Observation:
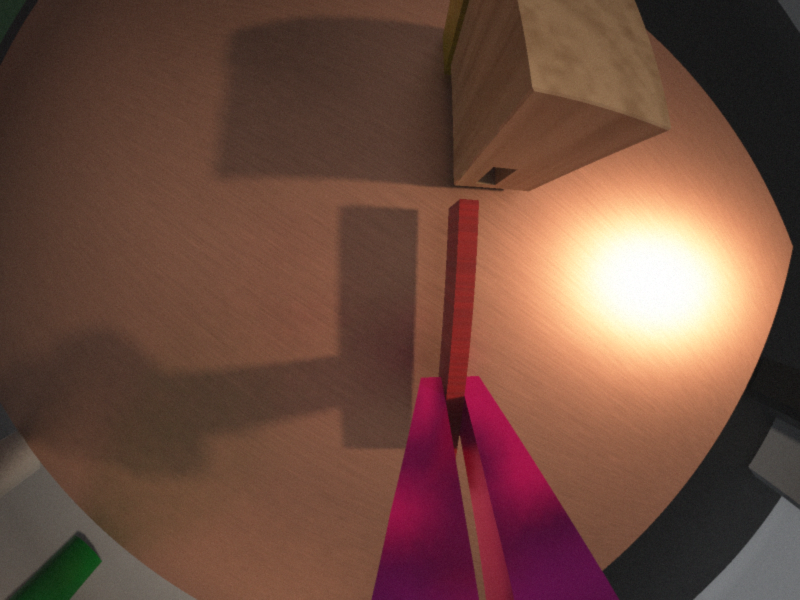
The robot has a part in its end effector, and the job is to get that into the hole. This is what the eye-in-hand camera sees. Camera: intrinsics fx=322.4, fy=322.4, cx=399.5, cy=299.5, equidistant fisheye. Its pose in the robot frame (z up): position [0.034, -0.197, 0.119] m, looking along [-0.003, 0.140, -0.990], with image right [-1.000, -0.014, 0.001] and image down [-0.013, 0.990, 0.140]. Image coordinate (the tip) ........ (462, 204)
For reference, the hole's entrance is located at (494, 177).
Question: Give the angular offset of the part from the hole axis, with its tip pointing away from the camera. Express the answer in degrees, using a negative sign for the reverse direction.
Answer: 0
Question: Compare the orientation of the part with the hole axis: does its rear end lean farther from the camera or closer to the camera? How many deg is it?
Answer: 0°
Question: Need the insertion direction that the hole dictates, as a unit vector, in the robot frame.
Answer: [0.00, -1.00, 0.00]
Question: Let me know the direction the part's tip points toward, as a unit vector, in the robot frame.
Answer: [-0.03, -1.00, 0.01]
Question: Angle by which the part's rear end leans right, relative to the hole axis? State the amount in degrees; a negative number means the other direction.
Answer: -2
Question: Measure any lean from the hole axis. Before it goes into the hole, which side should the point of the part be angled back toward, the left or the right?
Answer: It should be angled back toward the left.
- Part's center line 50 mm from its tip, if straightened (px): (456, 366)
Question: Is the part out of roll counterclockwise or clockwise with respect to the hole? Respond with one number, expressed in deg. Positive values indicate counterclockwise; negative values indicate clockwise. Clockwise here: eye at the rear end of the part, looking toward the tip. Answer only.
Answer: 0
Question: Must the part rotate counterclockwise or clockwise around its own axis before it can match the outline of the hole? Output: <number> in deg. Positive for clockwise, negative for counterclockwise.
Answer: 0
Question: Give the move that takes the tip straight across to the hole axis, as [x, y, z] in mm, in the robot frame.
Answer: [-10.1, 0.0, 0.4]
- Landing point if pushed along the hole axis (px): (462, 174)
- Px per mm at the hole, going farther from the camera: 0.8
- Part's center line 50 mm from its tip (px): (452, 365)
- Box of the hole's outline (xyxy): [475, 167, 517, 185]
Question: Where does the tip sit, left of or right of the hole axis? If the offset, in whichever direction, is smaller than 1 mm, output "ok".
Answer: Left
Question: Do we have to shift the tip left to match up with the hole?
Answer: No
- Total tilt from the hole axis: 2°
